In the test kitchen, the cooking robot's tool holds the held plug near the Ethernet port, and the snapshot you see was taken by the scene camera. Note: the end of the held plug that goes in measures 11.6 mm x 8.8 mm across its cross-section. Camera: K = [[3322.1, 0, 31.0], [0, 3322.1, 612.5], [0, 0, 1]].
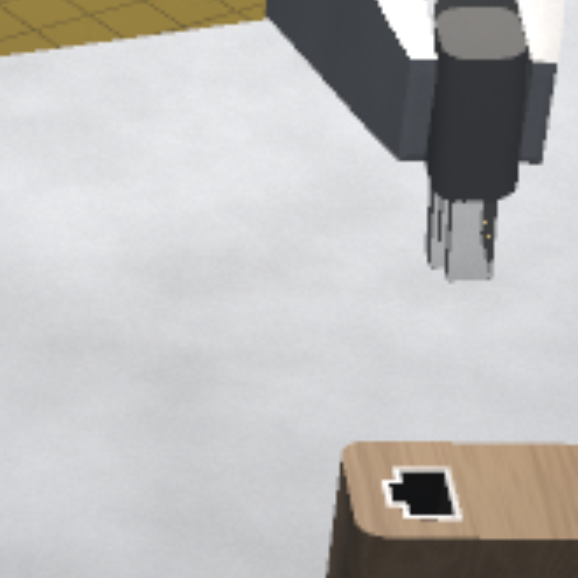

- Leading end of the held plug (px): (463, 258)

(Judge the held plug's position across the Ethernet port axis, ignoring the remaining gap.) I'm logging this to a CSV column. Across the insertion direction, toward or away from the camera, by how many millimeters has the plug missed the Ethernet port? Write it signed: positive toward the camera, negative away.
2.0
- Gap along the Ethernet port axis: 44.3 mm

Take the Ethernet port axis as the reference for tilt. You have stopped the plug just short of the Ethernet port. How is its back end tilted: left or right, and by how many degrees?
Left, 3°

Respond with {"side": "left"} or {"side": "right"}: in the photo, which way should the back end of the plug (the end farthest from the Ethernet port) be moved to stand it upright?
{"side": "right"}
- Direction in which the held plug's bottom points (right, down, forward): [0.02, 0.75, 0.66]
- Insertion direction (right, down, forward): [-0.05, 0.80, 0.60]

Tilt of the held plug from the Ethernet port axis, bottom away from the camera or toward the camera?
Away
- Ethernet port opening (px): (427, 493)
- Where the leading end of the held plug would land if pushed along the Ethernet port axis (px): (428, 501)
